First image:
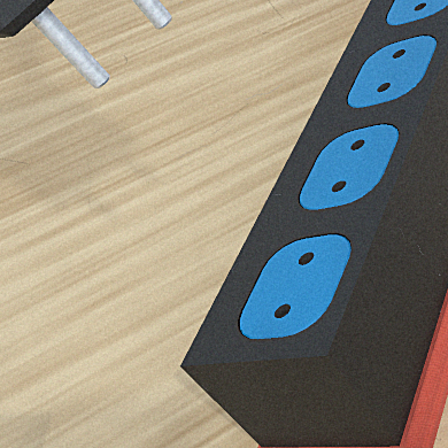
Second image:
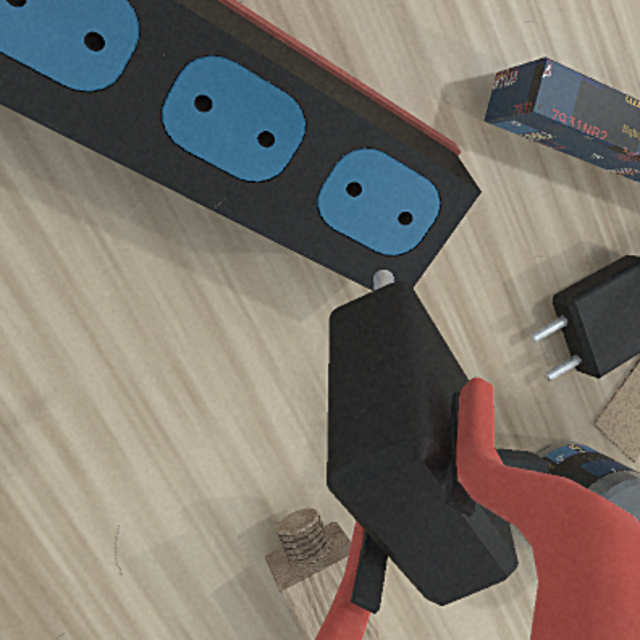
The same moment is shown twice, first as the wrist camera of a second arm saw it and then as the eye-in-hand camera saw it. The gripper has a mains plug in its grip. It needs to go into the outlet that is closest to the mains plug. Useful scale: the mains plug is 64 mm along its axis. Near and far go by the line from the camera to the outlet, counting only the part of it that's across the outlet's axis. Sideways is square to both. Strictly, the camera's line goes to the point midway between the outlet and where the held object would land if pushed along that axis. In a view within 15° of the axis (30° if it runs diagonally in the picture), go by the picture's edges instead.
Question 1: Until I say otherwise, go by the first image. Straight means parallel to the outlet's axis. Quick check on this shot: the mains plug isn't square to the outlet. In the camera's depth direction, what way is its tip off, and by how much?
Toward the camera, 5.3°
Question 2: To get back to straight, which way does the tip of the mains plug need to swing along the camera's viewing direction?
Away from the camera
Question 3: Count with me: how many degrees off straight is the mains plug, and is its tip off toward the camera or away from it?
5.3 degrees, toward the camera.
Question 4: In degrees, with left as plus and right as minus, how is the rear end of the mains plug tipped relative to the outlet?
+4.6°
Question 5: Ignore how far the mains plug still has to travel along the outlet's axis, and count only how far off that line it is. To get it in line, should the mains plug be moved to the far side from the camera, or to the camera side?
To the camera side, 2.7 mm.
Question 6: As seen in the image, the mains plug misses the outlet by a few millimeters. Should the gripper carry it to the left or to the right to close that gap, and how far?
To the left, 2.9 mm
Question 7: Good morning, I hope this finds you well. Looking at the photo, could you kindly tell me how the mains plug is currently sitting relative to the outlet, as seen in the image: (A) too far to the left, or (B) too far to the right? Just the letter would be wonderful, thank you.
B
